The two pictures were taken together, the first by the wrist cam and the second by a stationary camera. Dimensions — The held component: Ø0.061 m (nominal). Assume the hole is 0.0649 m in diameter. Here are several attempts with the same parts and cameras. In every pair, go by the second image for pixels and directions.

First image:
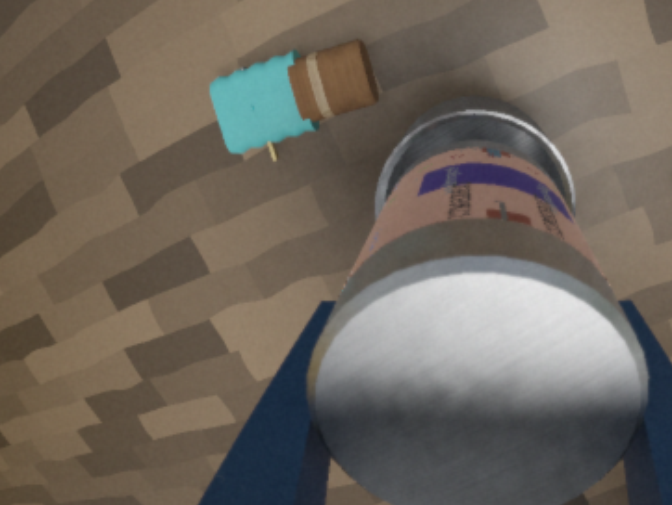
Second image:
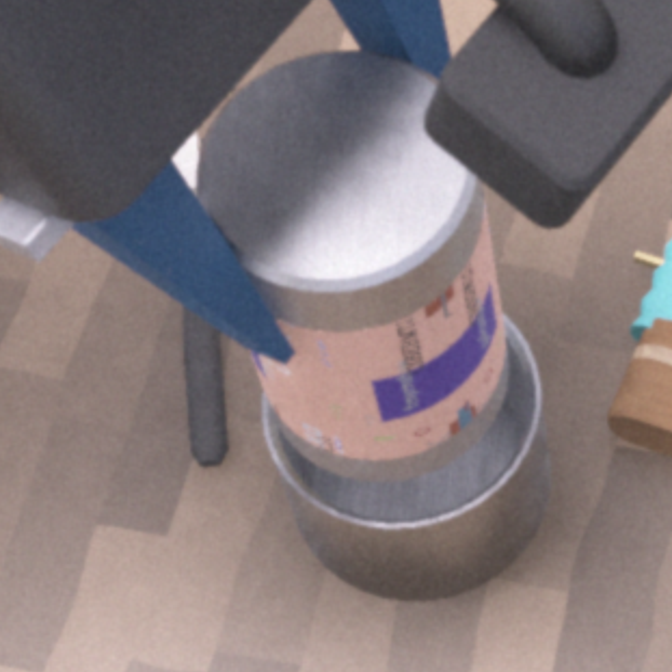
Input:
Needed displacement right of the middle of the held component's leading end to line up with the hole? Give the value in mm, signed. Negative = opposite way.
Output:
1.6

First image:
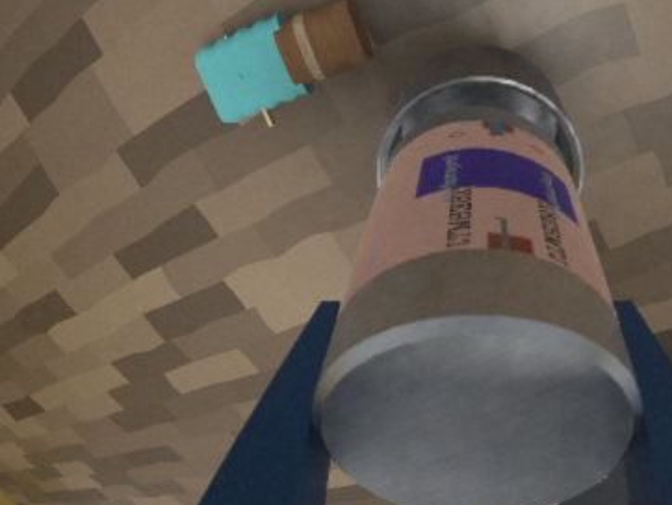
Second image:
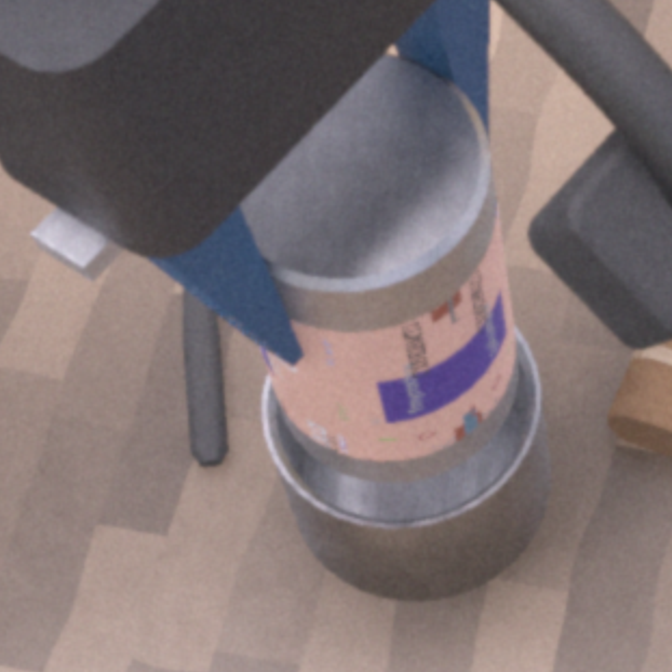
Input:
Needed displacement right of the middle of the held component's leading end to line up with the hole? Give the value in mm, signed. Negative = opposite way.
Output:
-0.7
